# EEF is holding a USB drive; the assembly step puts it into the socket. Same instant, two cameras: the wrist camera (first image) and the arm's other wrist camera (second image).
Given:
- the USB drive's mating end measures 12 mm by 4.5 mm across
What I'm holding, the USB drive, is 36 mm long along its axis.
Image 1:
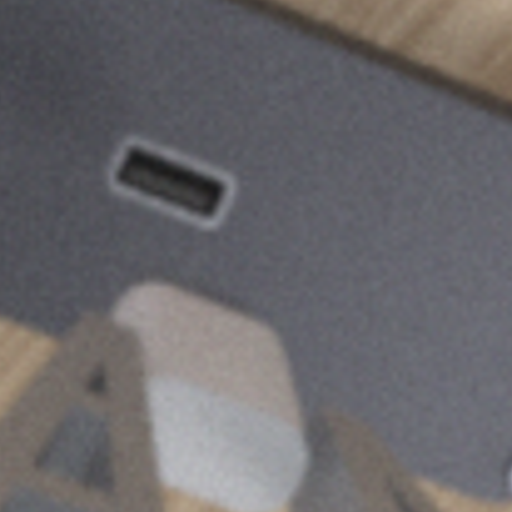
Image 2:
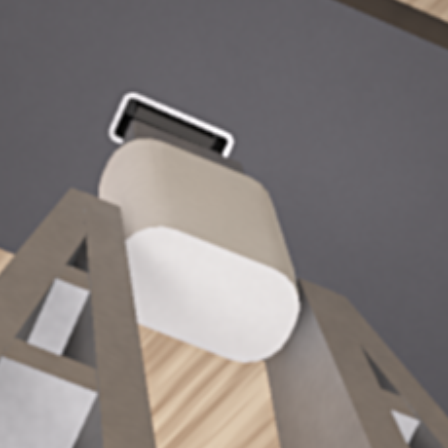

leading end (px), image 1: x=188, y=303
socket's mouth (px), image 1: x=171, y=182
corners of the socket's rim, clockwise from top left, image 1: x=129, y=140, x=232, y=182, x=213, y=224, x=110, y=182
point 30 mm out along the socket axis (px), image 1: x=203, y=268
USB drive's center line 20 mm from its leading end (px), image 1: x=199, y=376
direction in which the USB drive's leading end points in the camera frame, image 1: [0.00, -0.29, 0.96]
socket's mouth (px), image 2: x=171, y=136
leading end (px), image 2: x=178, y=160
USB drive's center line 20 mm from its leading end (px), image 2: x=191, y=228
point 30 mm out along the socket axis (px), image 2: x=168, y=219
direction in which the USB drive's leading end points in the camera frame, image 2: [0.00, -0.29, 0.96]
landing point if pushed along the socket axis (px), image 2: x=179, y=95
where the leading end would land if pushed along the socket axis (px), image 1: x=162, y=225
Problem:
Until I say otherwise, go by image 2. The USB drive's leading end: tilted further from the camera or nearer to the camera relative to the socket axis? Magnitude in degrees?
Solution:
1° nearer
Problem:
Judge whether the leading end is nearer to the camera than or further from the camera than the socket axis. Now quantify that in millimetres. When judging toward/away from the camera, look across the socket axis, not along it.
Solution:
5.0 mm nearer
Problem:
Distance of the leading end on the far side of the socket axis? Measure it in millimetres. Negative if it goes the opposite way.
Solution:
-5.0
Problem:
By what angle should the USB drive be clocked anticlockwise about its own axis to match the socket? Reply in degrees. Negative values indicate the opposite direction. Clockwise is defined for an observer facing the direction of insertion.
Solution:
0
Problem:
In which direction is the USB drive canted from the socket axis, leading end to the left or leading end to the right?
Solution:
left
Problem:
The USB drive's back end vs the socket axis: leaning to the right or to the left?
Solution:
right
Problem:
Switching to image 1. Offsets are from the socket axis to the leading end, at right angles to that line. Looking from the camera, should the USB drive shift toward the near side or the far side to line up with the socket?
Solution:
Near side
